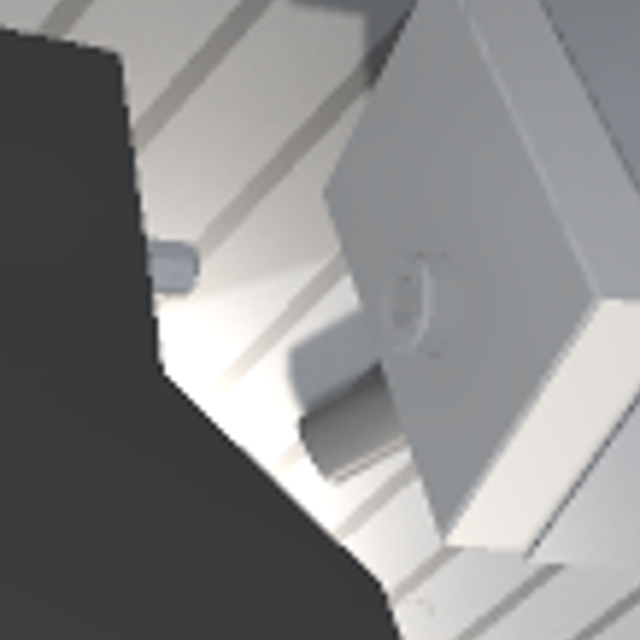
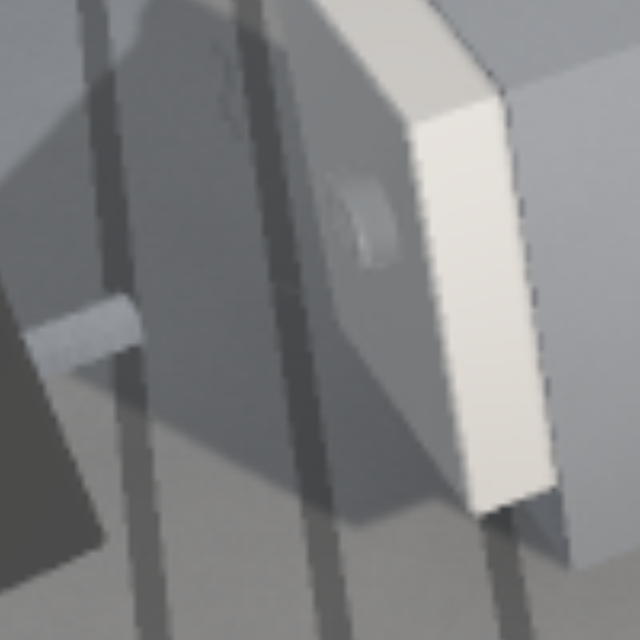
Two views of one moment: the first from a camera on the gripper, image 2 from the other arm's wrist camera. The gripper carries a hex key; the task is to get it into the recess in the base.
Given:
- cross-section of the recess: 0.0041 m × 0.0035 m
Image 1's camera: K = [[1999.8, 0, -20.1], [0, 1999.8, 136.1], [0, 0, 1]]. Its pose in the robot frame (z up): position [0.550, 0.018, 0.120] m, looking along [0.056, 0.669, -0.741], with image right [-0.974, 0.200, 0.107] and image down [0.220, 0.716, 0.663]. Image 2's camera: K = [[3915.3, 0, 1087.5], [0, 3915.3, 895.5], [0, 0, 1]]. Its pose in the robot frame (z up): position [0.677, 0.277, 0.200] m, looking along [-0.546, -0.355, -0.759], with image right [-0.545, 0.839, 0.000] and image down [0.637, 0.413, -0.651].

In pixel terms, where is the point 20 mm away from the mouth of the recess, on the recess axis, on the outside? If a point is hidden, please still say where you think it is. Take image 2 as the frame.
(60, 326)
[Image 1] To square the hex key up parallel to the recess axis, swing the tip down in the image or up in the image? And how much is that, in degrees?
Can't tell exactly from this view: somewhere between 20° up and 8° down. I'd look again from closer, or from another side.
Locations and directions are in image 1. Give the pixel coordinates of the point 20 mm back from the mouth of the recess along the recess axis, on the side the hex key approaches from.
(127, 271)
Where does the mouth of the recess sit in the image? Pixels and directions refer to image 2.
(342, 225)
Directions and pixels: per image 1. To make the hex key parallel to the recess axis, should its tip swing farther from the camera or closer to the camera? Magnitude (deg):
Can't tell exactly from this view: probably between 11° closer and 17° farther. I'd look again from closer, or from another side.
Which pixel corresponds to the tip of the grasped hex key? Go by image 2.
(134, 315)
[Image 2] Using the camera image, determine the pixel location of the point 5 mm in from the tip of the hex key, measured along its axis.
(63, 342)
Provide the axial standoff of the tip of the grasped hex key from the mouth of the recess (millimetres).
15.2 mm
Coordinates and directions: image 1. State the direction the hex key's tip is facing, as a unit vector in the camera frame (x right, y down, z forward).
[0.96, 0.12, 0.23]
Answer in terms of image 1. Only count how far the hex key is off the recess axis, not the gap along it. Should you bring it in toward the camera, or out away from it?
In toward the camera
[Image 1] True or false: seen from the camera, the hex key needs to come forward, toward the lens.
True
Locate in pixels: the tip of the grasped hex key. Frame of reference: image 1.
(191, 270)
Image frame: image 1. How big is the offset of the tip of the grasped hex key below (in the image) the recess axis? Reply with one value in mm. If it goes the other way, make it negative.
-0.5
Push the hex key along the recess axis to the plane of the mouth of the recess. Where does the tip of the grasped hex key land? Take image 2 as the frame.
(346, 240)
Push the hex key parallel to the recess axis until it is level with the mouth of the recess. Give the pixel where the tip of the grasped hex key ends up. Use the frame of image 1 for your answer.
(397, 294)
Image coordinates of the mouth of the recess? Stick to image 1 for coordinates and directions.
(402, 302)
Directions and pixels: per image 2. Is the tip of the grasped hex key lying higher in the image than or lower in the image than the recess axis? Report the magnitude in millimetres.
lower, 1.0 mm
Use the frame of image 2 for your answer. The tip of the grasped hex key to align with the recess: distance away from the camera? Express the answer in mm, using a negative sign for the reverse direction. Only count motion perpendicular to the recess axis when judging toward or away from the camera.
-0.5
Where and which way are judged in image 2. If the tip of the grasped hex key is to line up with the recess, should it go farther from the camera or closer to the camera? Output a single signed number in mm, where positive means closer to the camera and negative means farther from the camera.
0.5
